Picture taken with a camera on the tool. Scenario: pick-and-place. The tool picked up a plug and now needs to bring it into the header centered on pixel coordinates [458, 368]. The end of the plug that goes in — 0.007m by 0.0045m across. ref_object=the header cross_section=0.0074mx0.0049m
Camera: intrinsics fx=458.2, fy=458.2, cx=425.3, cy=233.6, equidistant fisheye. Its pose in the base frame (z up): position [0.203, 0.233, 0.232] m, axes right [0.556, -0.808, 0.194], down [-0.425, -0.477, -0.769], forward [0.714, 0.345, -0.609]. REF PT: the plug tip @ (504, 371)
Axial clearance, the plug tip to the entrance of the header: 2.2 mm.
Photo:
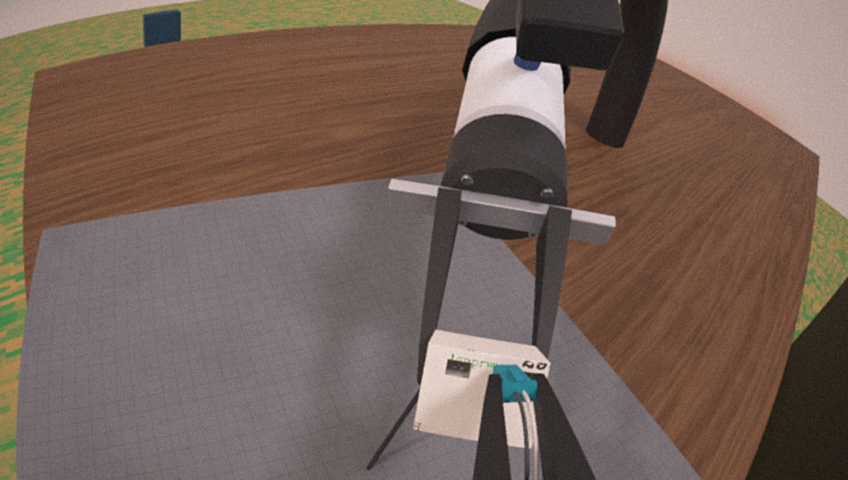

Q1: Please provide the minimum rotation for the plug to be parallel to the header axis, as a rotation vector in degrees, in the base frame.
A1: [-3, -2, -4]

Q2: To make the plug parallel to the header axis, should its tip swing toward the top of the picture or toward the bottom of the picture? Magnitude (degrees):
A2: 0.9 deg down

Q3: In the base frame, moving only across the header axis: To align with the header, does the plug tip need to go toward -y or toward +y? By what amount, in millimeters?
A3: 11 mm +y

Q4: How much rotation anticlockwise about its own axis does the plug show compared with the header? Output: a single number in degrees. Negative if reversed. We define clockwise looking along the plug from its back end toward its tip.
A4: 9.7

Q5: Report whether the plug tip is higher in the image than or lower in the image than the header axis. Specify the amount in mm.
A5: 0 mm

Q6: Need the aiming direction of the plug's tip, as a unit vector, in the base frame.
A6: [0.69, 0.31, -0.66]

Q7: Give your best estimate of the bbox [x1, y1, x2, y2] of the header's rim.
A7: [444, 358, 472, 378]

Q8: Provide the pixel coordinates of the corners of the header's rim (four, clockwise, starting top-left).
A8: (447, 358), (472, 363), (469, 378), (444, 374)

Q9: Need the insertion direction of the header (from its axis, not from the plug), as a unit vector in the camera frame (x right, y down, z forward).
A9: [0.09, 0.08, 0.99]

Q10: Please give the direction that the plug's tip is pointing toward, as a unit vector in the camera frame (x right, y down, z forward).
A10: [0.00, 0.06, 1.00]

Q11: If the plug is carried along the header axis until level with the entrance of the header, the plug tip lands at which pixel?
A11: (503, 370)
